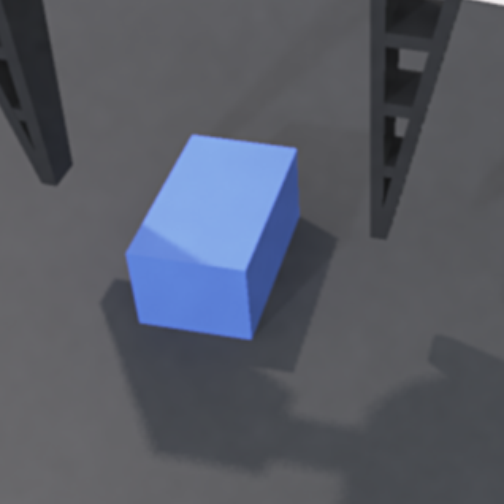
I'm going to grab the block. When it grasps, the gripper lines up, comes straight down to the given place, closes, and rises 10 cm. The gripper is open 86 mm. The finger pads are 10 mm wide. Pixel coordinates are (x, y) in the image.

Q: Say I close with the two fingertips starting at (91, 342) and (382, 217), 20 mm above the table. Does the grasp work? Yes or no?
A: No
